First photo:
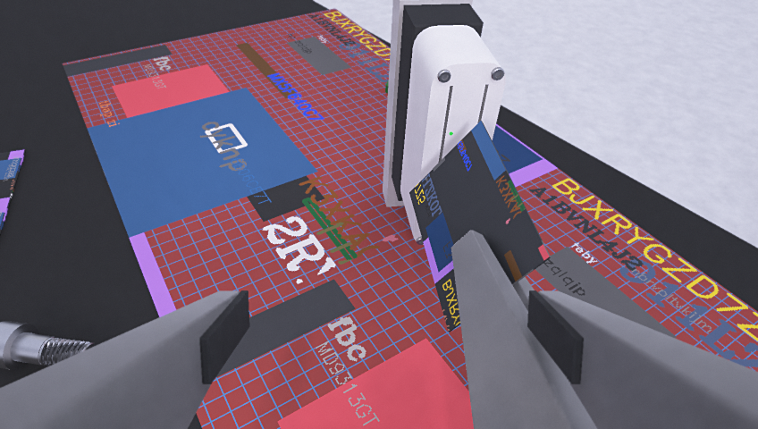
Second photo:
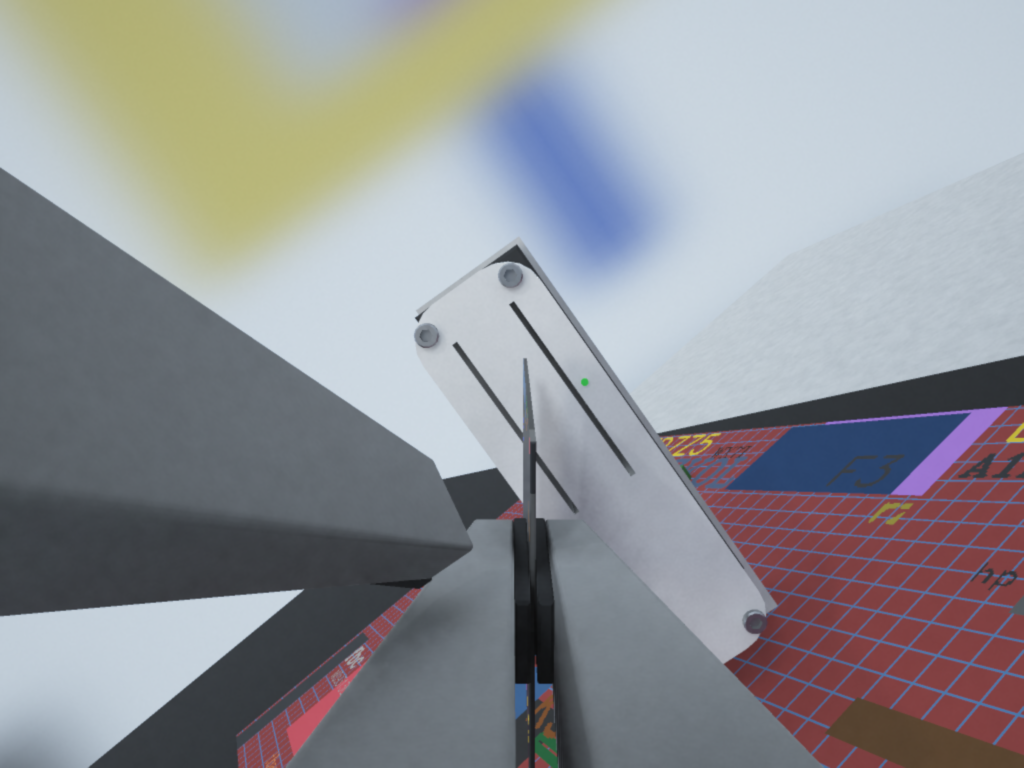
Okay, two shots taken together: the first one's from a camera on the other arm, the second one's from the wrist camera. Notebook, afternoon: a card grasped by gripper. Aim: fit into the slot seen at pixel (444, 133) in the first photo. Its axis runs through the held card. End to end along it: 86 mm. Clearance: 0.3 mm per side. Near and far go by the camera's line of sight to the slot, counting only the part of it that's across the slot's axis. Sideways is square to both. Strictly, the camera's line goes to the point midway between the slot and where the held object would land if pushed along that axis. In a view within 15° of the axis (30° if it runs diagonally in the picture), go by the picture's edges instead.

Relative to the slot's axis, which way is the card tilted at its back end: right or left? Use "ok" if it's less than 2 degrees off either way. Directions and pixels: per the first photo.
ok
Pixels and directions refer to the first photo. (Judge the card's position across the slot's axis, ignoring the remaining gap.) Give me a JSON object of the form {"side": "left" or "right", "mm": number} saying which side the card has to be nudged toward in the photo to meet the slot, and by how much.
{"side": "right", "mm": 5.1}
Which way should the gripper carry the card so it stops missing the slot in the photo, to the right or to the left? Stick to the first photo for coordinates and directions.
It should carry it to the right.
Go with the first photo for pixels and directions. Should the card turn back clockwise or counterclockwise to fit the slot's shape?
counterclockwise
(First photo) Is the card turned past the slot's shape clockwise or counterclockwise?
clockwise
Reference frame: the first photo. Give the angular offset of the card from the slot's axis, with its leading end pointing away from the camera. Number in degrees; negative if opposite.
-1
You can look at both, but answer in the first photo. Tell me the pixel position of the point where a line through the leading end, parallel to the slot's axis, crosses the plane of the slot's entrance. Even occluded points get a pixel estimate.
(438, 145)
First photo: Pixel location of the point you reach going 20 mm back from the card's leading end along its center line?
(453, 184)
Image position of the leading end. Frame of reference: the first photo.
(443, 158)
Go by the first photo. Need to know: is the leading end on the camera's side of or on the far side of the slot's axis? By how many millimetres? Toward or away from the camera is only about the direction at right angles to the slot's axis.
5.2 mm to the far side
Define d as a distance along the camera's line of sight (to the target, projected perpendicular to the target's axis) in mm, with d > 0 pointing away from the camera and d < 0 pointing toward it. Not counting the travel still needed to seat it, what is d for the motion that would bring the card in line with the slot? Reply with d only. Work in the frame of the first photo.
-5.2
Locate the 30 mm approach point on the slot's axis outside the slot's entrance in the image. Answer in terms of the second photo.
(515, 455)
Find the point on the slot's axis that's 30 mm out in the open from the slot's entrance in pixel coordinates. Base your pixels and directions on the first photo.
(460, 169)
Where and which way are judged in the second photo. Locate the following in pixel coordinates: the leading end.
(524, 466)
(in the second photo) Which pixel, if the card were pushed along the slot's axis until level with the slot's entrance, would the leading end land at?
(524, 455)
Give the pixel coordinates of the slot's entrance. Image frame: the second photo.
(516, 429)
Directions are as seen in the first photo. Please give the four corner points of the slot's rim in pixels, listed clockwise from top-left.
(449, 87), (452, 87), (439, 173), (436, 174)
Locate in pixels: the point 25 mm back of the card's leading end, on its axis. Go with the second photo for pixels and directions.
(526, 496)
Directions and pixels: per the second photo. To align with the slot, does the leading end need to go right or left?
Left
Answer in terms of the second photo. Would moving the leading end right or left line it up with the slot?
Left
